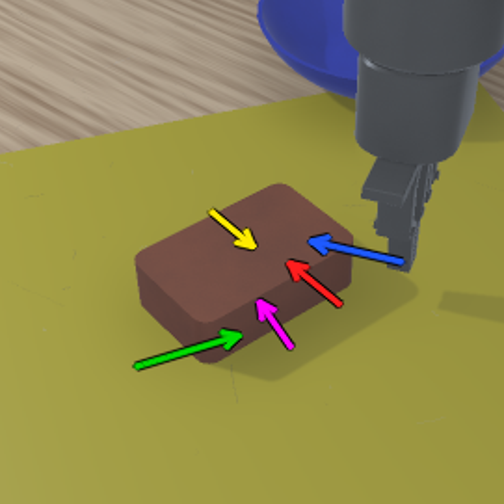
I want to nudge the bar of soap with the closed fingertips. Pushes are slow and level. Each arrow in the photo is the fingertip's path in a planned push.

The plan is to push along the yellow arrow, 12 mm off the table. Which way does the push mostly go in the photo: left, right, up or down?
right

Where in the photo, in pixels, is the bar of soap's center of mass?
(245, 269)

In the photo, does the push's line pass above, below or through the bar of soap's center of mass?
Above it

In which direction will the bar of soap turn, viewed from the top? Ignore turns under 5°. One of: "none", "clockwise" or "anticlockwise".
clockwise
